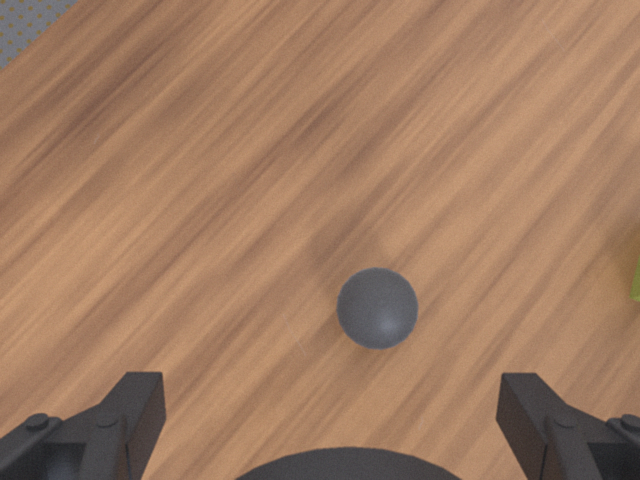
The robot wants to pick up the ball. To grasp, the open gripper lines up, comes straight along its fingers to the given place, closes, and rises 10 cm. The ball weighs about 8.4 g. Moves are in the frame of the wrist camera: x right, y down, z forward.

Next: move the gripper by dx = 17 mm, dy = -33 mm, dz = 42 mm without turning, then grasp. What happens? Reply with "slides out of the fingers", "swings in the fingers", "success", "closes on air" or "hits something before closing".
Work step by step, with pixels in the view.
Open fingertips: [248, 263] and [505, 265]
Their height above the table: 29 mm
Way in: clear.
The fingers overlap it by 5 mm from their tips.
They meet a corner or a slope.
That's too steep for friction to hold.
Answer: slides out of the fingers

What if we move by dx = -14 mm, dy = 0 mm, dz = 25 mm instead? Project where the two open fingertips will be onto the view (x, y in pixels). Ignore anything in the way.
[143, 373] and [427, 374]

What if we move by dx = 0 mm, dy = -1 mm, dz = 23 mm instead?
[186, 370] and [473, 371]

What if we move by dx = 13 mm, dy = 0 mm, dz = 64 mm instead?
[246, 347] and [476, 348]

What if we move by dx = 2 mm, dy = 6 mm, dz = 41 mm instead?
[204, 379] and [463, 379]
